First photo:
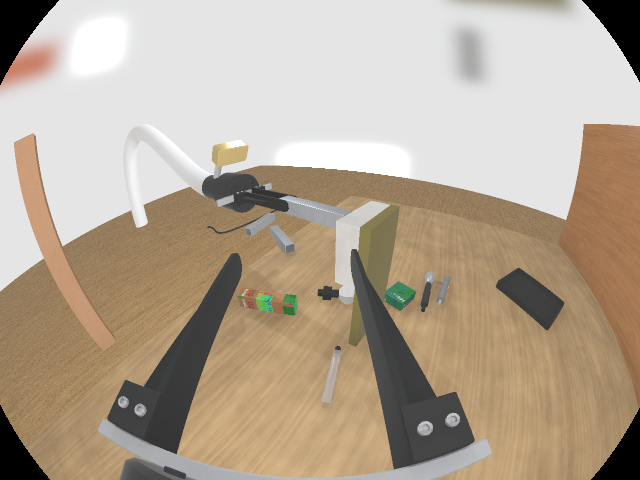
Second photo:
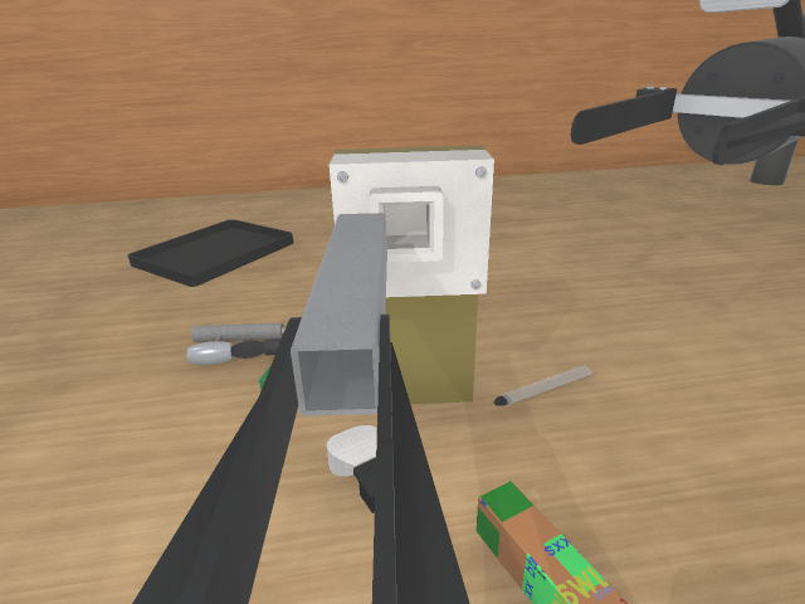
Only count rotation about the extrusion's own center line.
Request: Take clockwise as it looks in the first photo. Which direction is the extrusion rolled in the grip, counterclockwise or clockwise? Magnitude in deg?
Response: 0.0°
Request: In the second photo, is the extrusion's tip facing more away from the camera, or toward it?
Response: away
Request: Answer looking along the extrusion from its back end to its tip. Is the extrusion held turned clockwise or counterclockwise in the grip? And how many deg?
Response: 0.0°
